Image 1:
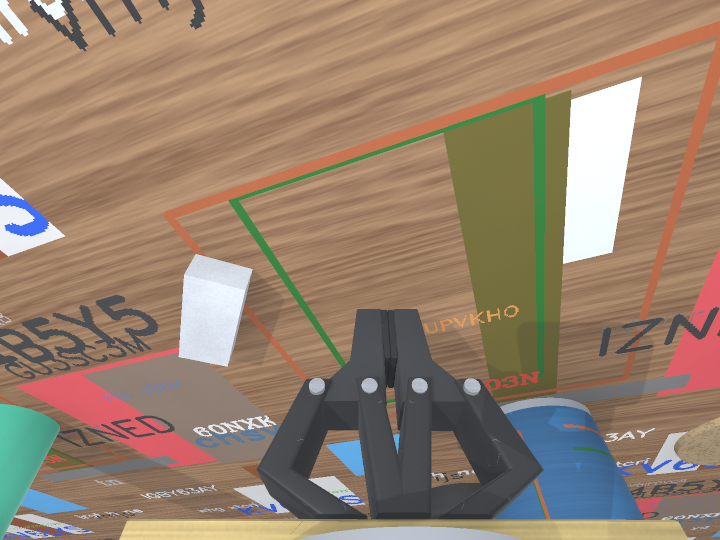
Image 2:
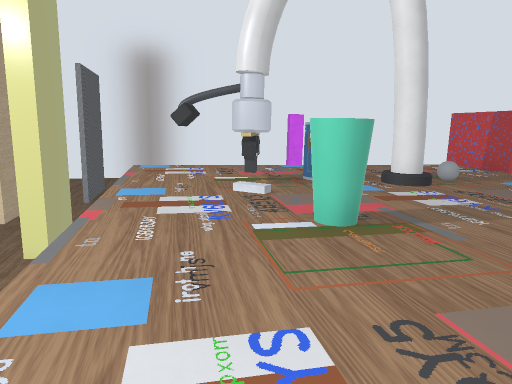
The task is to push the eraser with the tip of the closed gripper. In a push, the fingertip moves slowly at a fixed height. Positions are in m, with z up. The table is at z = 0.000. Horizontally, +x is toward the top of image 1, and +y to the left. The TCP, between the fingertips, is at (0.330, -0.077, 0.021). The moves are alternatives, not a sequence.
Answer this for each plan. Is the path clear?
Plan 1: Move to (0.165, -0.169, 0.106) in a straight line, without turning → No
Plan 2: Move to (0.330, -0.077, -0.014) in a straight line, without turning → No
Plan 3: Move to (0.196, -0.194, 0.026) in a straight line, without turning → No
